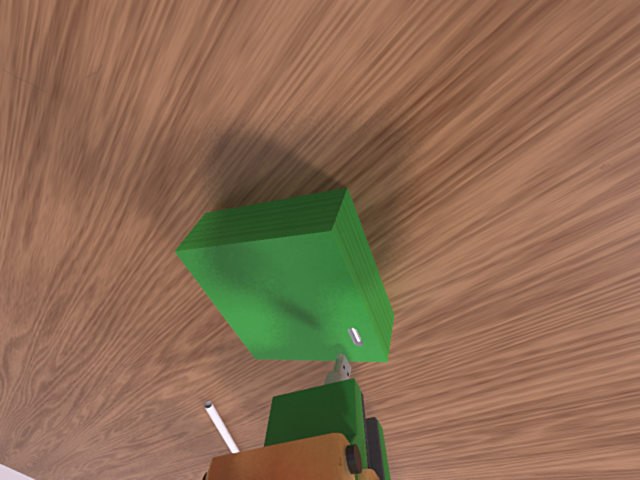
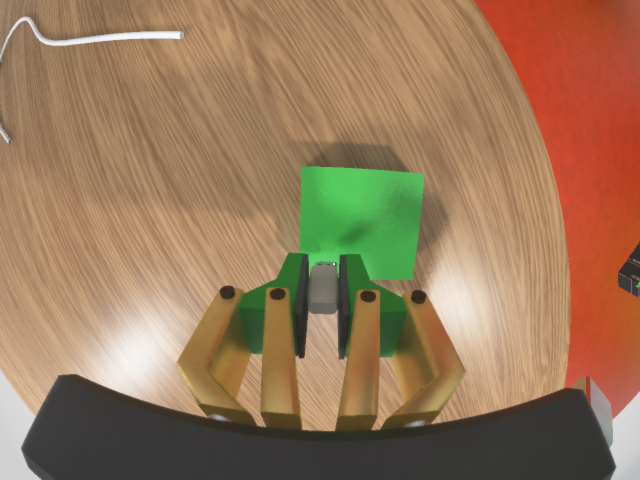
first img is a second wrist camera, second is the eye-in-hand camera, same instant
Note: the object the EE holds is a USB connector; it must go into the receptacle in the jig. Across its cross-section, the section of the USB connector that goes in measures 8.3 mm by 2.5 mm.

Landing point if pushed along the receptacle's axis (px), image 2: (324, 259)
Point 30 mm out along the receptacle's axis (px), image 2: (327, 292)
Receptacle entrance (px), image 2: (327, 264)
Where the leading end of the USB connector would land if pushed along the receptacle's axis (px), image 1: (349, 340)
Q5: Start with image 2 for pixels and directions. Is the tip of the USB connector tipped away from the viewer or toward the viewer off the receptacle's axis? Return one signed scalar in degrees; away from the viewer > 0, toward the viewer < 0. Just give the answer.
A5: 0
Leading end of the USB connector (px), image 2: (324, 264)
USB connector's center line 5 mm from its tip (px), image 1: (340, 375)
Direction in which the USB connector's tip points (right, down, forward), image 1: [0.26, -0.64, 0.72]
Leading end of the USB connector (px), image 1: (344, 360)
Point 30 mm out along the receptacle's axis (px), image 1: (333, 433)
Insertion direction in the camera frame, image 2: [0.03, -0.26, 0.97]
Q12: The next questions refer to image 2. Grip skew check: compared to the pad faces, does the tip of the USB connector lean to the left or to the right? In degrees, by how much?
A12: 0°
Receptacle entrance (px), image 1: (355, 337)
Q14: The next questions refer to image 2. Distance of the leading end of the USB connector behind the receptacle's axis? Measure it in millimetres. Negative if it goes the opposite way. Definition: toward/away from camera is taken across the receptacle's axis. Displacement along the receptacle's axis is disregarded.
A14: -3
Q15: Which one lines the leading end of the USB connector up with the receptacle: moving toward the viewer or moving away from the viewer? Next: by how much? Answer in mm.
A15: Away, 3 mm
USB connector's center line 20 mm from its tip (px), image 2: (323, 282)
